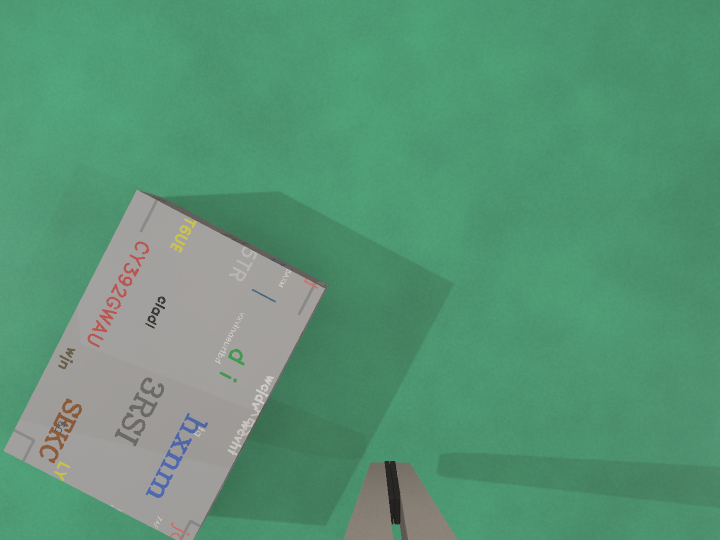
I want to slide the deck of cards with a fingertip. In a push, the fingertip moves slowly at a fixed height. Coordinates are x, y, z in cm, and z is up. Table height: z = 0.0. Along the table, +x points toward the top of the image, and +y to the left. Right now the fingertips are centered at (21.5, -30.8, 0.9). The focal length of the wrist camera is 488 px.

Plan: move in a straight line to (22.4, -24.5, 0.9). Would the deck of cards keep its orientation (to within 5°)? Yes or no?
No
